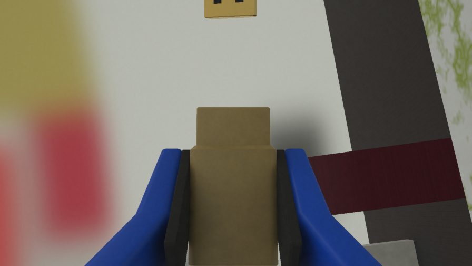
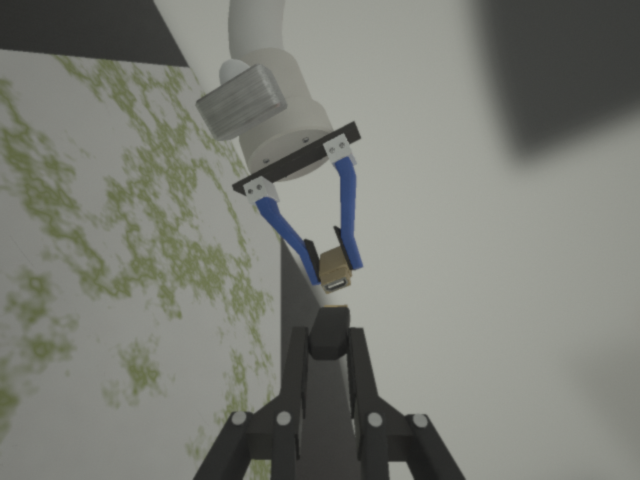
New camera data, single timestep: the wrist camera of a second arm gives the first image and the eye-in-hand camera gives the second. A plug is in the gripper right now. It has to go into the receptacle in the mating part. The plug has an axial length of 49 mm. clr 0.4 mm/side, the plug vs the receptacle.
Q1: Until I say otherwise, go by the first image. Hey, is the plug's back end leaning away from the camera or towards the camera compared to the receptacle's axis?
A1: towards
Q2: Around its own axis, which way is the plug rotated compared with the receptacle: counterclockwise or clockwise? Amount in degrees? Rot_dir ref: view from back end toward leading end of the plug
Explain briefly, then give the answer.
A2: Across its leading end, its midline runs from (207, 18) to (256, 16)
Matched to the receptacle, that would run from (205, 18) to (257, 17)
So it's rolled about 20° clockwise
Answer: clockwise, 20 deg
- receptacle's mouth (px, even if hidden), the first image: (233, 110)
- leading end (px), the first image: (231, 17)
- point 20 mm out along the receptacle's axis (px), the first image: (233, 38)
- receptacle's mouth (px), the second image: (336, 285)
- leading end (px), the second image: (336, 308)
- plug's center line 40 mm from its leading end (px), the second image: (327, 343)
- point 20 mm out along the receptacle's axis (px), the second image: (336, 305)
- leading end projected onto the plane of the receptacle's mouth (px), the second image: (335, 282)
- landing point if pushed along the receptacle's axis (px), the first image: (231, 108)
